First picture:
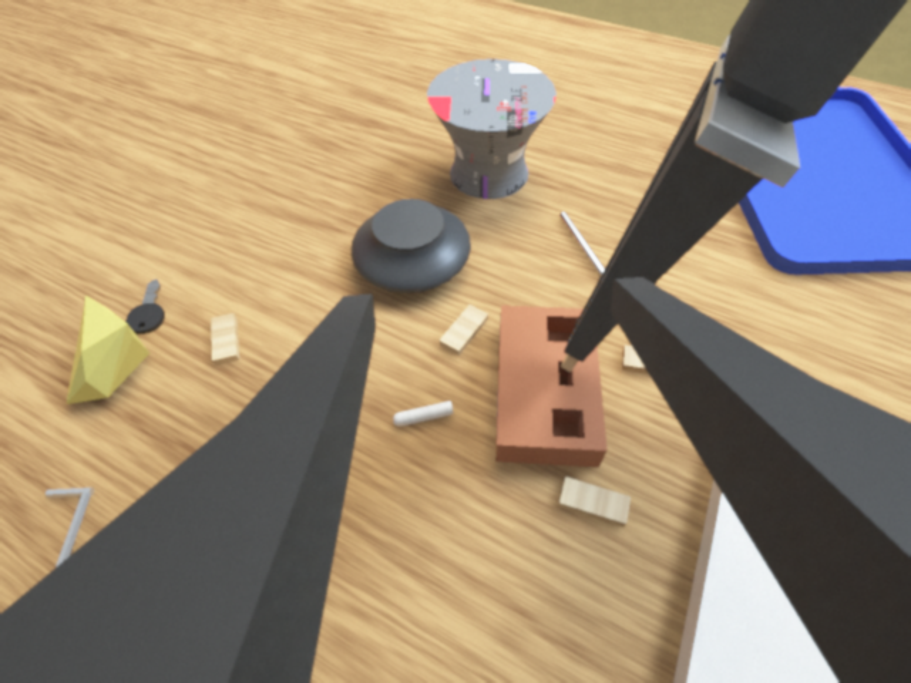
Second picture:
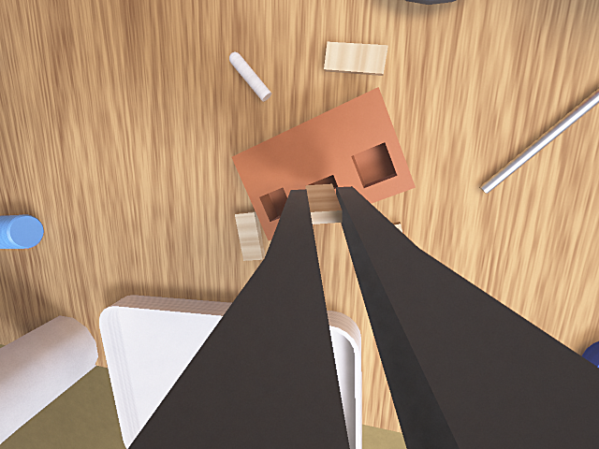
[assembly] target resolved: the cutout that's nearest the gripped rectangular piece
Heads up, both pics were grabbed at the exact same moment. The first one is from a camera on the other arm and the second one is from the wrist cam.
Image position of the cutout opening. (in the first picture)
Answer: (565, 373)

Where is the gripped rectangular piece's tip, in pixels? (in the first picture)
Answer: (569, 361)

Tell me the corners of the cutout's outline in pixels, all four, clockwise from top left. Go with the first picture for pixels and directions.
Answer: (557, 360), (571, 361), (573, 386), (558, 385)

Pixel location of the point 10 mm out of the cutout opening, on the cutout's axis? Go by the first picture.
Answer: (568, 361)

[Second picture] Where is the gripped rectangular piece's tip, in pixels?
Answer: (318, 189)

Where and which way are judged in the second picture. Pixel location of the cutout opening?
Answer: (322, 186)

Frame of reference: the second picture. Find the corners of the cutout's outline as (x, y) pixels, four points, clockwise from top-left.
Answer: (307, 185), (333, 174), (338, 187), (312, 197)

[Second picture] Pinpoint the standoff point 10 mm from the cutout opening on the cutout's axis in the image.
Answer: (318, 189)

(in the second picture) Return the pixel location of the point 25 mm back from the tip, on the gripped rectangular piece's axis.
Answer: (324, 213)

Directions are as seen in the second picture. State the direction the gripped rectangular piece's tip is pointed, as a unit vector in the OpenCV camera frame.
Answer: [-0.04, -0.44, 0.90]

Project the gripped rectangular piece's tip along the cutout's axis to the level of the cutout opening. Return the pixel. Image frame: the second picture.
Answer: (322, 186)

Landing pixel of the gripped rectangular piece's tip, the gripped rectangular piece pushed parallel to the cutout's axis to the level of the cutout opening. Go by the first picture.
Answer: (566, 373)

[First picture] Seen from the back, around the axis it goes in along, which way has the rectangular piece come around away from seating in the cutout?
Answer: Clockwise

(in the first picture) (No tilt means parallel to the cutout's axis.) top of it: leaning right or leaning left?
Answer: right

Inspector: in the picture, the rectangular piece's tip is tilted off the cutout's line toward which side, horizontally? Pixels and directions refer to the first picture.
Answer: Left

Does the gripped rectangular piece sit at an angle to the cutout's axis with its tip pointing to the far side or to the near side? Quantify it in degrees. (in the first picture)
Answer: Near side, 13.9°

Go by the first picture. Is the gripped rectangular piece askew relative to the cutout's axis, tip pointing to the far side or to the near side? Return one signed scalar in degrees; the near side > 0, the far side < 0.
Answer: 13.9

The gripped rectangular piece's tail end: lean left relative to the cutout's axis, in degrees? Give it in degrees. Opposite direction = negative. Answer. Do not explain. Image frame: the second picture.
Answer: -15.5

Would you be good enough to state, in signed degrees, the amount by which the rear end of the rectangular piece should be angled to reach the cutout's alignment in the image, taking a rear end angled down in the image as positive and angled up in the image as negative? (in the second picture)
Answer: -12.7°

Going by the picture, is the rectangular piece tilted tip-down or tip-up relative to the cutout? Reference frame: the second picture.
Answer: tip-up
